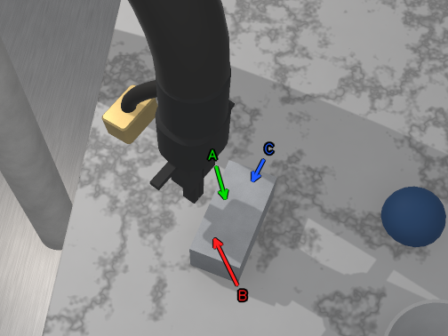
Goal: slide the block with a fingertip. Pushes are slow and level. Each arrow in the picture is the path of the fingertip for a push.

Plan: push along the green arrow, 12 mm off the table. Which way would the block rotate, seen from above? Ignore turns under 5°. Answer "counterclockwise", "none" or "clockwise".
clockwise
